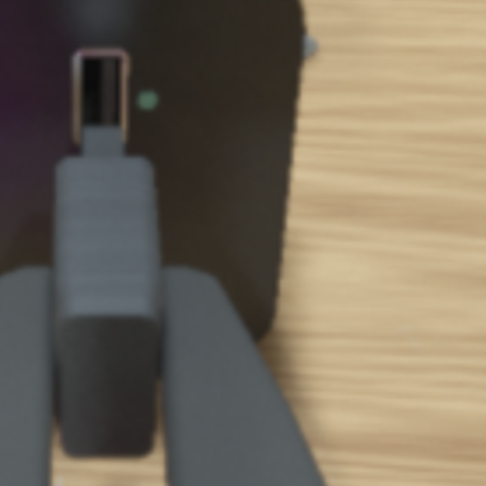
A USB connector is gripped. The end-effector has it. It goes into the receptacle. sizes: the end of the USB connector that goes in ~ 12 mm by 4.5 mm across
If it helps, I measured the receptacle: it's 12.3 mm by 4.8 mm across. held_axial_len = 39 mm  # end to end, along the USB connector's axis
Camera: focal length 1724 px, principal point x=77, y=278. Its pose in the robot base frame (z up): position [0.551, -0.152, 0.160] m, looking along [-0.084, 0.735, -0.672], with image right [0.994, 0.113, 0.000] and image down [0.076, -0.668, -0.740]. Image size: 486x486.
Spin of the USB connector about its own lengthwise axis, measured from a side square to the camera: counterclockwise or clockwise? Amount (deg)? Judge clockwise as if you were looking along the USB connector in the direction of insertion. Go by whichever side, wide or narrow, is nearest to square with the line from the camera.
Clockwise, 1.9°

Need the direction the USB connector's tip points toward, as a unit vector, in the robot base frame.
[-0.11, 0.98, -0.17]

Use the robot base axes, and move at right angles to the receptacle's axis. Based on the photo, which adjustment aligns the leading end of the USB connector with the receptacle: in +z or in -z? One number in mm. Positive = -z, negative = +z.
-2.9

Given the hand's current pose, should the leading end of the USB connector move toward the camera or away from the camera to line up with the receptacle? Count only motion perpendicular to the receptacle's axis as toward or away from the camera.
Toward

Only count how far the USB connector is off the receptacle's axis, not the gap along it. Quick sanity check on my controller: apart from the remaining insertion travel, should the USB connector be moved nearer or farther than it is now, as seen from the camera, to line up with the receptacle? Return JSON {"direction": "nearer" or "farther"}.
{"direction": "nearer"}

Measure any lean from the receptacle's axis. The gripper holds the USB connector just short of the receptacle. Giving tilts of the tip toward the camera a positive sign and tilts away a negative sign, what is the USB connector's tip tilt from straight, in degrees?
-9.7°

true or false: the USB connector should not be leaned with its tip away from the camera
true

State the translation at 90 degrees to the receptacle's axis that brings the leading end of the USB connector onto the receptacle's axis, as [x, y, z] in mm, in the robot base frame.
[-0.1, 0.0, 2.9]

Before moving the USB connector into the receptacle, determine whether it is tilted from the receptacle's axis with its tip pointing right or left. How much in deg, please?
Left, 0.4°

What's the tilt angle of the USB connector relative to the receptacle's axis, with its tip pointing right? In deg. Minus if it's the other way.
-0.4
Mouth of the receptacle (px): x=100, y=99
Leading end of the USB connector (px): x=102, y=175
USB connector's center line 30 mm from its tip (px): x=106, y=330
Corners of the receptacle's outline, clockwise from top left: x=79, y=53, x=123, y=53, x=121, y=143, x=79, y=143
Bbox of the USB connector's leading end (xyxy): [81, 126, 123, 222]
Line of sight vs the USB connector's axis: 29.1°
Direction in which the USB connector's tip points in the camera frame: [0.00, -0.54, 0.84]
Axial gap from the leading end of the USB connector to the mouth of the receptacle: 9.9 mm
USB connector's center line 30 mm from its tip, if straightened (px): x=105, y=371
